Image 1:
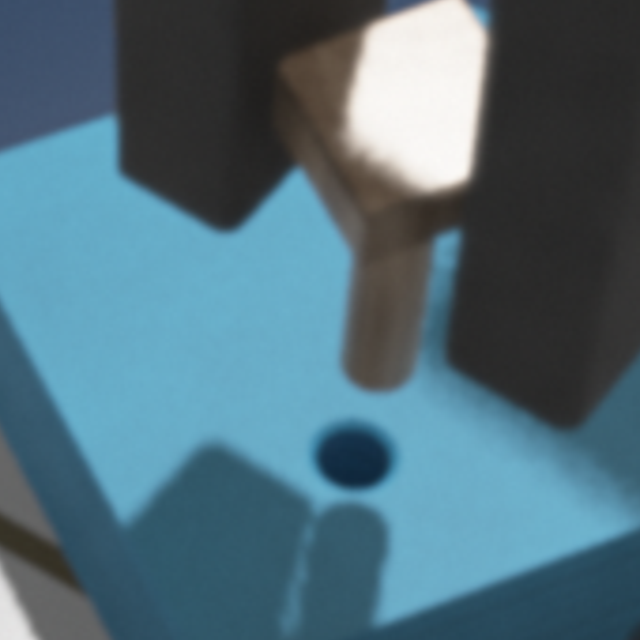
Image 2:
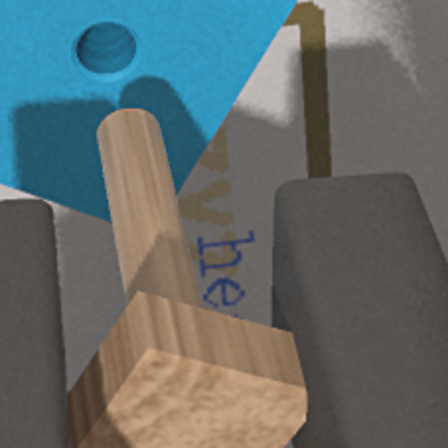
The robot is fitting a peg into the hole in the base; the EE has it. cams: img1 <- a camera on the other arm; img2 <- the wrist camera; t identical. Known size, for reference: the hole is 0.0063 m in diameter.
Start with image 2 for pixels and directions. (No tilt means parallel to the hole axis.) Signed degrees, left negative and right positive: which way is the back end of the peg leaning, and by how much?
+2°

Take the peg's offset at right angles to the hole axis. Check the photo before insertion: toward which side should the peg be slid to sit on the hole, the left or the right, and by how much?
The left, 1.0 mm

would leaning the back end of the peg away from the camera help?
no

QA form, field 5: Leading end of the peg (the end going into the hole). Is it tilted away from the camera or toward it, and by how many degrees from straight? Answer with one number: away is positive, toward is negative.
-5°

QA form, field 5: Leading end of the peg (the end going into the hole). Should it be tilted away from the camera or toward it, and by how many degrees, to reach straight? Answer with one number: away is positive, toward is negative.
5°
